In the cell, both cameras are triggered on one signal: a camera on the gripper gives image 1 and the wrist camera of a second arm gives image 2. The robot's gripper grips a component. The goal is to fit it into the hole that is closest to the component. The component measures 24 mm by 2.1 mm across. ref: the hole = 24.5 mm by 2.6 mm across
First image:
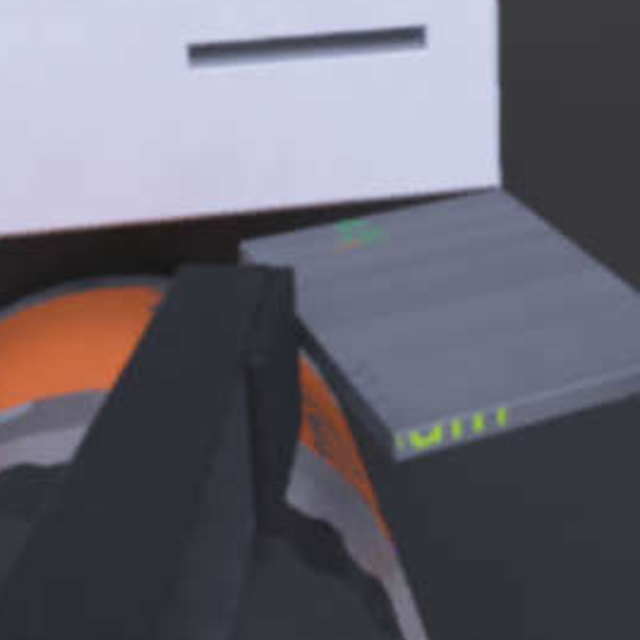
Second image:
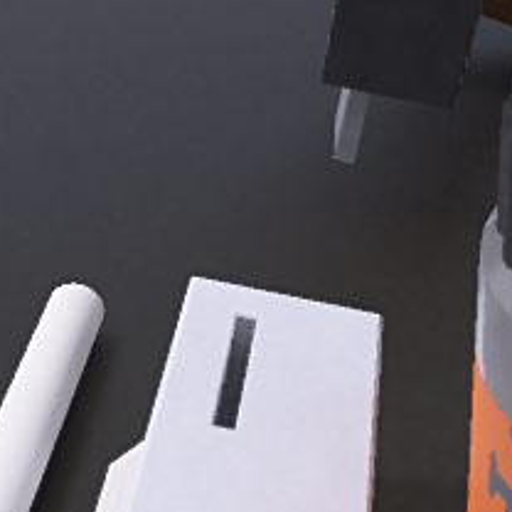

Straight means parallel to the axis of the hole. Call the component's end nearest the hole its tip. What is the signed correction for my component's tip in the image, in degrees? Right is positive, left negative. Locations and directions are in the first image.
13°

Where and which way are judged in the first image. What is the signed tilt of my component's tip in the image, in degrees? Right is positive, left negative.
-13°

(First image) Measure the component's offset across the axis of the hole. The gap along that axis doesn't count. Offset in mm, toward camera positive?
-7.0 mm

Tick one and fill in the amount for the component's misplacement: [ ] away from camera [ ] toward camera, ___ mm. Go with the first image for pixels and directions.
Away from camera, 7.0 mm

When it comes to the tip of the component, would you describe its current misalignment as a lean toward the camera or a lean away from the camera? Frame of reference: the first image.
Toward
